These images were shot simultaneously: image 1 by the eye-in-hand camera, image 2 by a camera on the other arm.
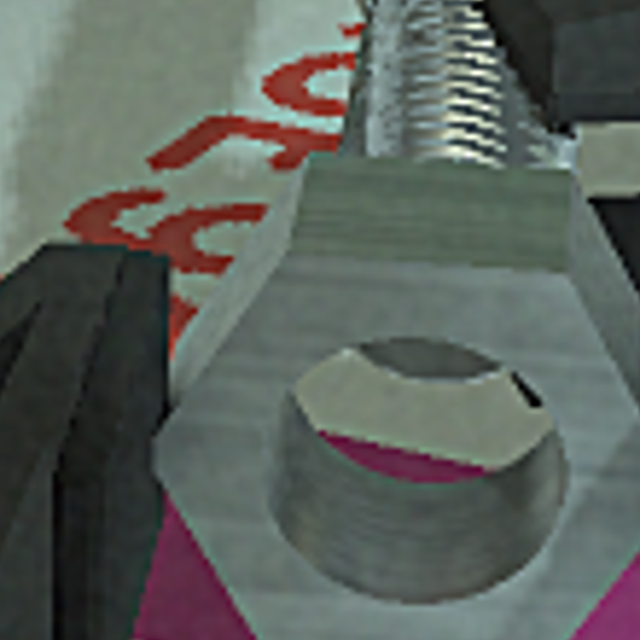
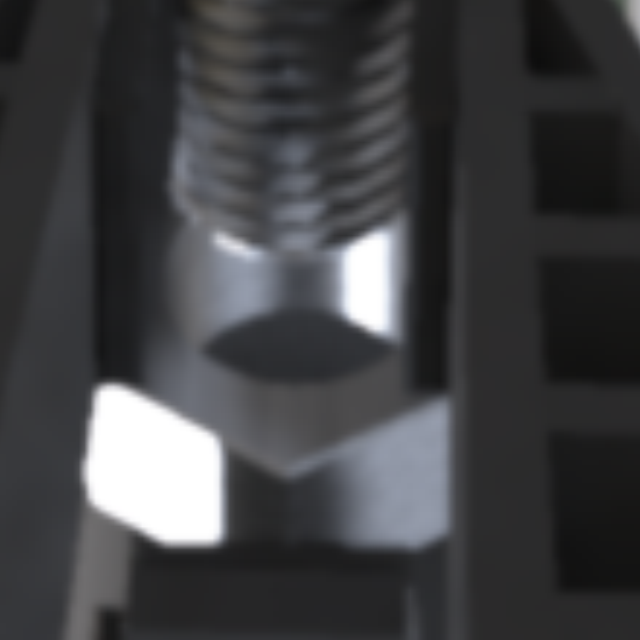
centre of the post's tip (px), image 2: [297, 164]
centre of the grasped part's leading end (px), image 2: [298, 277]
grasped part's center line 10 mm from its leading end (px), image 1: [414, 471]
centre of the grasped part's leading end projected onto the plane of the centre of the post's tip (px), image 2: [297, 164]
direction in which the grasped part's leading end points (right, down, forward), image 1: [0.04, -0.43, 0.90]
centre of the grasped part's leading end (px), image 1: [429, 358]
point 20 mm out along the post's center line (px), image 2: [299, 430]
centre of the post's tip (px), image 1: [441, 277]
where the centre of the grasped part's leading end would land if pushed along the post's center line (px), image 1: [441, 277]
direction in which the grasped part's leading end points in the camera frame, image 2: [0.01, -0.73, -0.68]
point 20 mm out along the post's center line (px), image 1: [411, 494]
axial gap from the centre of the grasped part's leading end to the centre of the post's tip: 8.1 mm
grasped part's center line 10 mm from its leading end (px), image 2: [299, 406]
